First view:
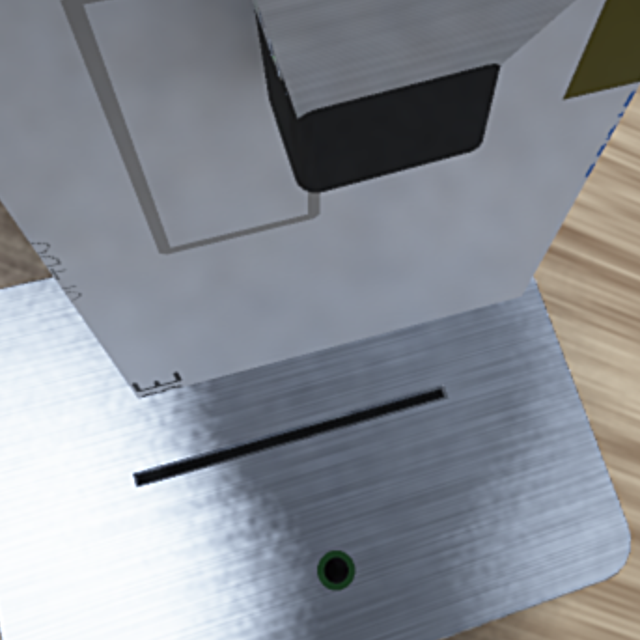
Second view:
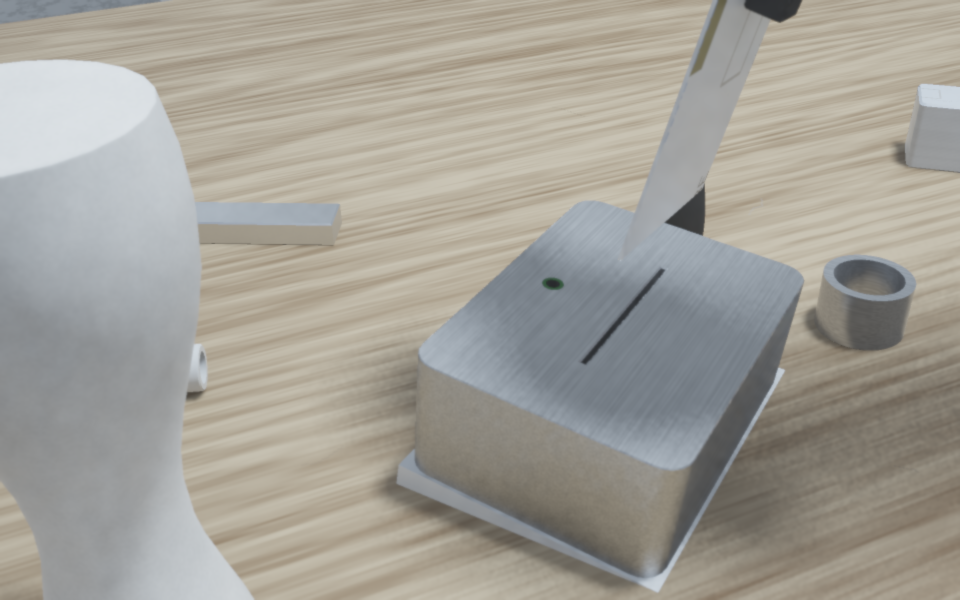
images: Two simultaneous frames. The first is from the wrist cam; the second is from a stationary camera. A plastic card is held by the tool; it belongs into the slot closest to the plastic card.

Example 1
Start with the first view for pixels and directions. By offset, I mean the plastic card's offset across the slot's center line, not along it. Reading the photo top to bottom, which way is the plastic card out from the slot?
Toward the top

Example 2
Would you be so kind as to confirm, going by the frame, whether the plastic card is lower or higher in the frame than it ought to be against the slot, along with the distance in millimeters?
Higher, 7.4 mm

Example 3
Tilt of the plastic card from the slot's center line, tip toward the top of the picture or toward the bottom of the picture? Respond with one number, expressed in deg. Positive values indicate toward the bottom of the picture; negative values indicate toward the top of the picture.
6

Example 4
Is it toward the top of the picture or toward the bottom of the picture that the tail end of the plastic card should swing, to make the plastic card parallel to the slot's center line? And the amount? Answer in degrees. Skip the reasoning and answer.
down, 6°

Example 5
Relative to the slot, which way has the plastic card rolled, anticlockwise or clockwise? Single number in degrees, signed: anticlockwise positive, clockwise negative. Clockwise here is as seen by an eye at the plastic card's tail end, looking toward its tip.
-1

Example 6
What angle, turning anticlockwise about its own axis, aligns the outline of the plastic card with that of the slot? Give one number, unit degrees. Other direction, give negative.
1
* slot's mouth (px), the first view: [297, 434]
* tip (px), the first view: [335, 343]
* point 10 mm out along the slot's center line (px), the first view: [303, 425]
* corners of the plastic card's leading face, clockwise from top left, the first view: [147, 390], [509, 293], [512, 299], [148, 396]
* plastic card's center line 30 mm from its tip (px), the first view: [340, 241]
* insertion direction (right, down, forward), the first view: [-0.15, 0.30, 0.94]
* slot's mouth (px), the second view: [626, 311]
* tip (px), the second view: [663, 221]
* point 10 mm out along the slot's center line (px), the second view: [631, 282]
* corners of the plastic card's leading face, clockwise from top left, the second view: [620, 257], [697, 189], [700, 191], [623, 258]
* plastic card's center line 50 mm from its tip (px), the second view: [734, 37]
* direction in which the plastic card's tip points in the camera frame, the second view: [-0.22, 0.80, 0.56]
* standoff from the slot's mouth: 33.7 mm
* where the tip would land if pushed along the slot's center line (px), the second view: [642, 326]
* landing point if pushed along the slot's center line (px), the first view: [307, 391]

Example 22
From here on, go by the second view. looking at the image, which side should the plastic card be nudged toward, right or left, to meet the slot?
left
